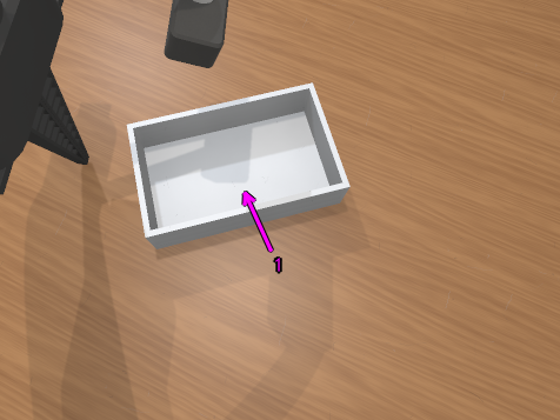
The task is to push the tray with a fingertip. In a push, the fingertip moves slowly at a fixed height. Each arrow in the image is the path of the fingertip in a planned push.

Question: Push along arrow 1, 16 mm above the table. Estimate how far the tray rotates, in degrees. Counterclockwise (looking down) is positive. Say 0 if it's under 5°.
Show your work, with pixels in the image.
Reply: The push goes from (270, 250) to (245, 193).
In the image, it goes mostly up.
The center of mass is at (236, 167).
The push's line passes through the center of mass.
Pushing up, through the center of mass, slides it with almost no turn.
Answer: 0
